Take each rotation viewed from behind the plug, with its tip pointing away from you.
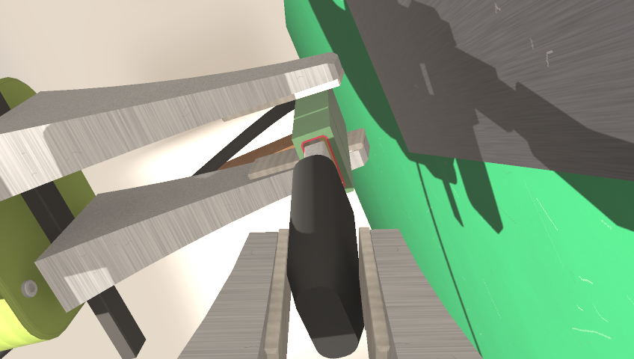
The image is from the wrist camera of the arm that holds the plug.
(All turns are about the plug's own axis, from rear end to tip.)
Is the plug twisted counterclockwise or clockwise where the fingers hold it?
counterclockwise
